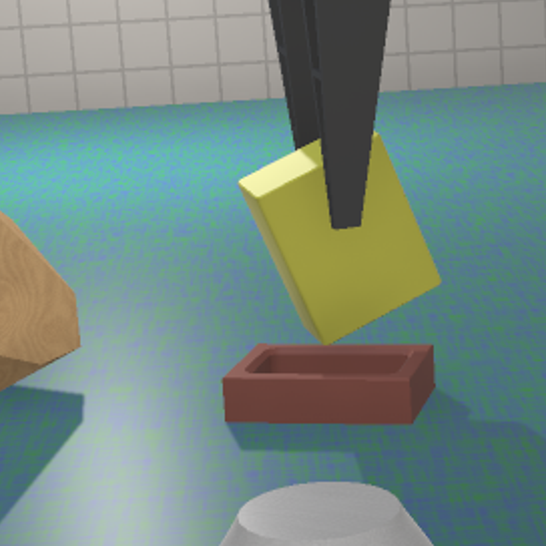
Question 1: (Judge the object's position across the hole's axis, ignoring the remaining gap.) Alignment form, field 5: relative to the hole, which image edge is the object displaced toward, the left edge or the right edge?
Right edge

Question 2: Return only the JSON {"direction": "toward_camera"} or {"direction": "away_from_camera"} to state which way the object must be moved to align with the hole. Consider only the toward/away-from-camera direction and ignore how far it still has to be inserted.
{"direction": "toward_camera"}

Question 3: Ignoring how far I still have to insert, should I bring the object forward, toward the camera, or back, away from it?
I should bring it forward.

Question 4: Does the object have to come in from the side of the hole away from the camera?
Yes

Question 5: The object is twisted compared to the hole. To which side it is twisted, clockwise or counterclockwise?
Counterclockwise

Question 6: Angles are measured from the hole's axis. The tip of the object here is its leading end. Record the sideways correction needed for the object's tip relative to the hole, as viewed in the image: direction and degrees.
Left, 19°

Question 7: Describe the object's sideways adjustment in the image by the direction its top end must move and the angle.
Right, 19°

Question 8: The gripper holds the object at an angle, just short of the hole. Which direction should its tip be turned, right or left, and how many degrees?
Left, 19 degrees

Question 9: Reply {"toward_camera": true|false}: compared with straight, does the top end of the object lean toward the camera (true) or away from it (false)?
{"toward_camera": true}
